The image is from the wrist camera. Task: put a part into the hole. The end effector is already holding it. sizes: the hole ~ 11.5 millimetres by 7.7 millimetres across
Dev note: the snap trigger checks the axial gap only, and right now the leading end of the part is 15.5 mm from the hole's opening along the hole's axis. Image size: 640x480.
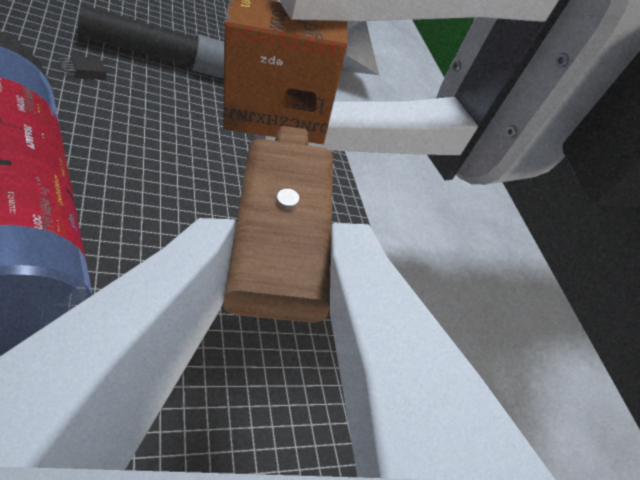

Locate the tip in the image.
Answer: x=292, y=135

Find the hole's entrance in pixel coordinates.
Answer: x=300, y=100

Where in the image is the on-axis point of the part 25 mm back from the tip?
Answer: x=286, y=197

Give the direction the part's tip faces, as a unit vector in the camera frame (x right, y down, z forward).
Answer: [0.02, -0.81, 0.58]

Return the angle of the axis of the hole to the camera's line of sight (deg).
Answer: 38

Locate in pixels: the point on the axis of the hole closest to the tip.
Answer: x=297, y=133

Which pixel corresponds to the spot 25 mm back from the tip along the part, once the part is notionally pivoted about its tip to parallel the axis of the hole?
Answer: x=286, y=197

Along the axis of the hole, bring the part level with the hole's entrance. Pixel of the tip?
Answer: x=295, y=102

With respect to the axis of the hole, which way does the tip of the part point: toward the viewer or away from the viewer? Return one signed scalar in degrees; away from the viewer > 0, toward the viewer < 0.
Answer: 0

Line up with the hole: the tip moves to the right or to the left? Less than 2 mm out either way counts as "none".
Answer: none

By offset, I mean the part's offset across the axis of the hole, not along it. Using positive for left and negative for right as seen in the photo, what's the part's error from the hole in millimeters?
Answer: +1.3 mm

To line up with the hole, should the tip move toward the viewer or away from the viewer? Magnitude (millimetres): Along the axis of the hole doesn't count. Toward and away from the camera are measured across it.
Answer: 1.0 mm toward
